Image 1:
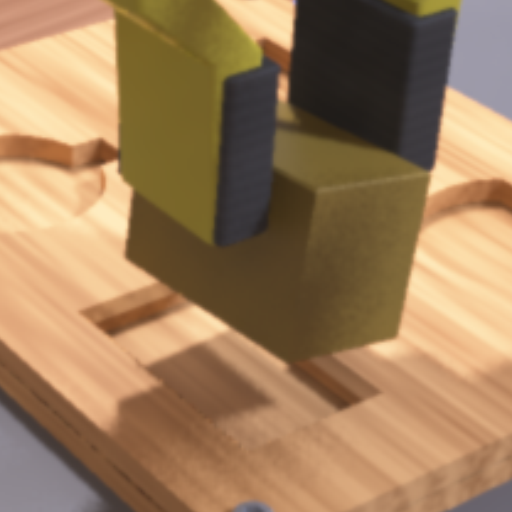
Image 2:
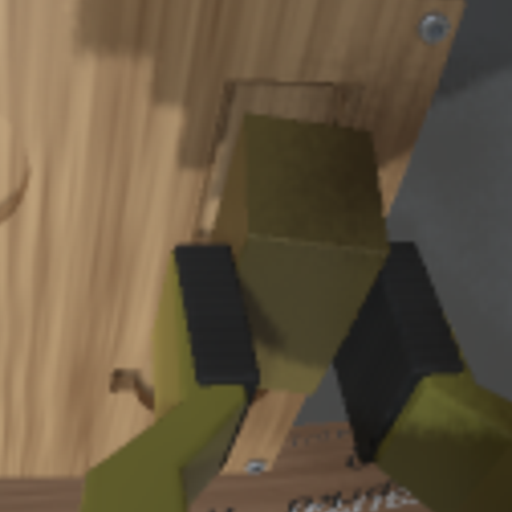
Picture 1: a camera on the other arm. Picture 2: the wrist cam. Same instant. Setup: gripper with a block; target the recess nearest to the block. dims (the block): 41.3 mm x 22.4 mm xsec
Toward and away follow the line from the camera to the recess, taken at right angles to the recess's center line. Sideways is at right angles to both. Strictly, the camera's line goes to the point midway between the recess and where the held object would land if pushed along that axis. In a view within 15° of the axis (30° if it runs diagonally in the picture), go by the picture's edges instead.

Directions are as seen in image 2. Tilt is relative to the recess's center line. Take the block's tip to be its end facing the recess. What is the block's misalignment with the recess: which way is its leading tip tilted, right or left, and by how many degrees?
Right, 11 degrees
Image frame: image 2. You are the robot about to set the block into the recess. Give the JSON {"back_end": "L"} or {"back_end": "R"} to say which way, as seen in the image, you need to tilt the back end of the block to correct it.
{"back_end": "R"}
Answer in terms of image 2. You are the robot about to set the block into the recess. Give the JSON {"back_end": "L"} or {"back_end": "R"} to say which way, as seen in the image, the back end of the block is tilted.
{"back_end": "L"}
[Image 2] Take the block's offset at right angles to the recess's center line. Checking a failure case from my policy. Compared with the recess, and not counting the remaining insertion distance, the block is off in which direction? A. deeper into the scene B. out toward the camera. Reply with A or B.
B
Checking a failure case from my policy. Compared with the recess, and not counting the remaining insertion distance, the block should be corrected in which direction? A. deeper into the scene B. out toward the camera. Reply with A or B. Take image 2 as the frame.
A
